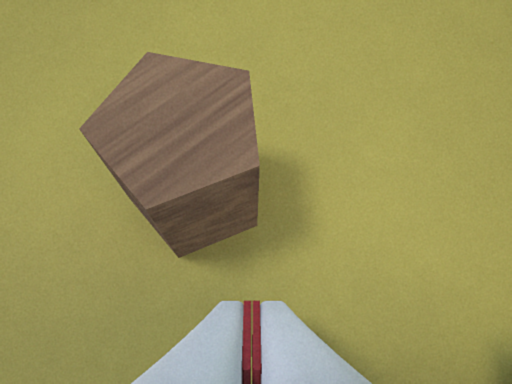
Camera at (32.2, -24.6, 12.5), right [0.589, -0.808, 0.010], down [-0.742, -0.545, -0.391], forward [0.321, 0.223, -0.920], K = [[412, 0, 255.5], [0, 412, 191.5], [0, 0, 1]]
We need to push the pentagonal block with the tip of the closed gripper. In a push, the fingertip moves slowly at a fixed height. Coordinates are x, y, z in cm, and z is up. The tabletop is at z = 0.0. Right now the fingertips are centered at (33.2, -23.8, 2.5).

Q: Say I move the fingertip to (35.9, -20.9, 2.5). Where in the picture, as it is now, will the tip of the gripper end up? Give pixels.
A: (222, 159)

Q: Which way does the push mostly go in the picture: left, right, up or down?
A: up

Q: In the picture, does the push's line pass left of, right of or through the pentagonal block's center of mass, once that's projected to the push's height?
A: Right of it

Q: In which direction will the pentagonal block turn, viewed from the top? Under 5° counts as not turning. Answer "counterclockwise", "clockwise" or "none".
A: counterclockwise

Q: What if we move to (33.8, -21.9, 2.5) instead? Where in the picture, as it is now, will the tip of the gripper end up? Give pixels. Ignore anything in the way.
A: (205, 241)

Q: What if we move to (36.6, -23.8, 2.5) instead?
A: (329, 199)

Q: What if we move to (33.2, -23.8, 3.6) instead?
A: (251, 302)

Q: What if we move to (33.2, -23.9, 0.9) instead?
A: (252, 317)
